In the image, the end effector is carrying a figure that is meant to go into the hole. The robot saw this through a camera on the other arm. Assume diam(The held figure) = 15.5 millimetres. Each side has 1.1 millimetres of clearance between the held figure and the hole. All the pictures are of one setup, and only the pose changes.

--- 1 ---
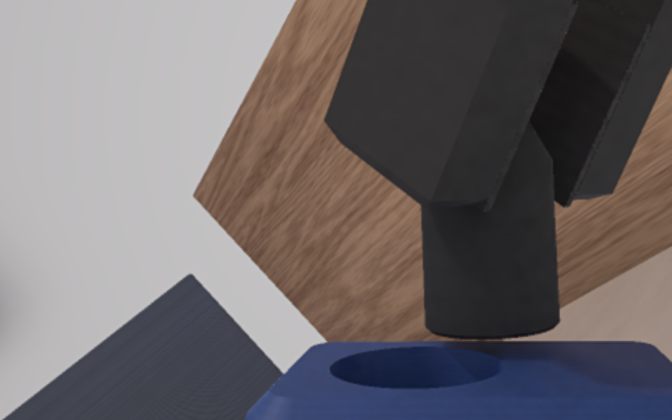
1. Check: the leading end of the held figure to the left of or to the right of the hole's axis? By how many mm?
right, 8 mm
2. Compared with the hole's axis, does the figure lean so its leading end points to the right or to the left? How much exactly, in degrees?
right, 2°
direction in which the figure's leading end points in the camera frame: [0.04, 1.00, -0.07]
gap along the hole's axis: 2 mm

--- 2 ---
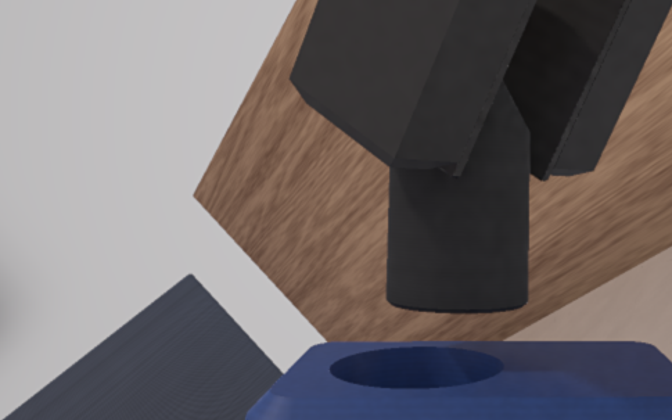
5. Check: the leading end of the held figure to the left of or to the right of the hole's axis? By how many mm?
right, 4 mm
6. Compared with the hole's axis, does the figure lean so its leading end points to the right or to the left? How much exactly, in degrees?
left, 1°
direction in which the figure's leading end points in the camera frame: [-0.02, 0.99, -0.10]
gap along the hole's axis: 5 mm

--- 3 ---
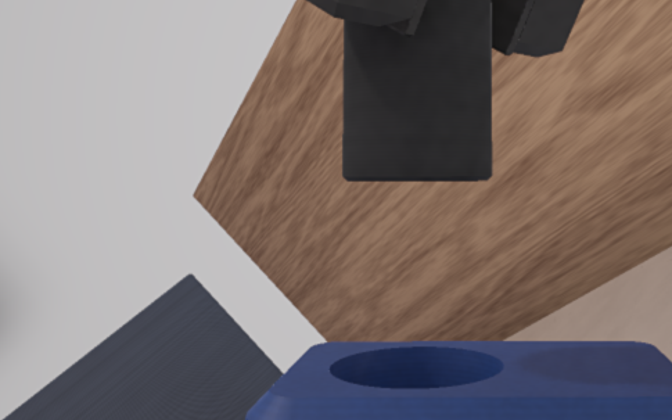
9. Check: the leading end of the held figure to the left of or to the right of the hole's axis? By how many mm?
0 mm
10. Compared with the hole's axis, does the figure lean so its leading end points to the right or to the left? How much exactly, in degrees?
0°
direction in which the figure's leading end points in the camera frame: [0.00, 1.00, -0.07]
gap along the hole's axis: 19 mm

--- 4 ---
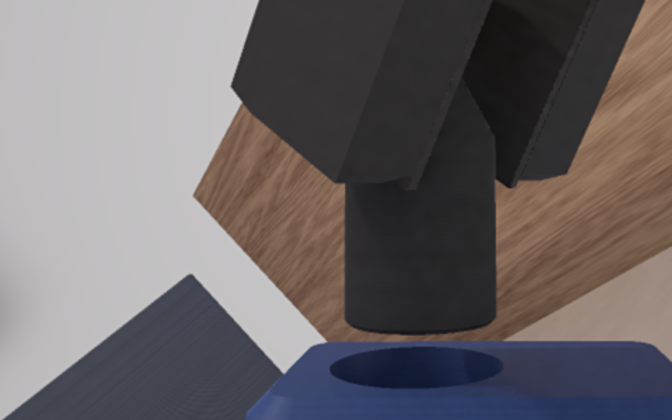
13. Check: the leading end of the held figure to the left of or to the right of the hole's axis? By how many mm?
0 mm
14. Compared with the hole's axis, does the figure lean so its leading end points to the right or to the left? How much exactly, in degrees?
0°
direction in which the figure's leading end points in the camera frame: [0.01, 1.00, -0.08]
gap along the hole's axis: 5 mm
